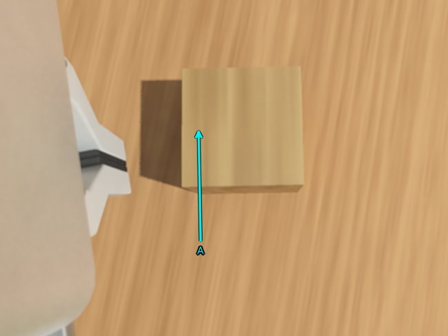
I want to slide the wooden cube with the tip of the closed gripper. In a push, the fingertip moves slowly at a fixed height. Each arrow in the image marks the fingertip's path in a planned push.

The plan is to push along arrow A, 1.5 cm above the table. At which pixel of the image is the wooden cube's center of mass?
[245, 136]

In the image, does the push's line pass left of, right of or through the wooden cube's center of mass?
Left of it

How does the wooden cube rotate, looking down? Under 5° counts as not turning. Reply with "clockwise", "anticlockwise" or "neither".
clockwise
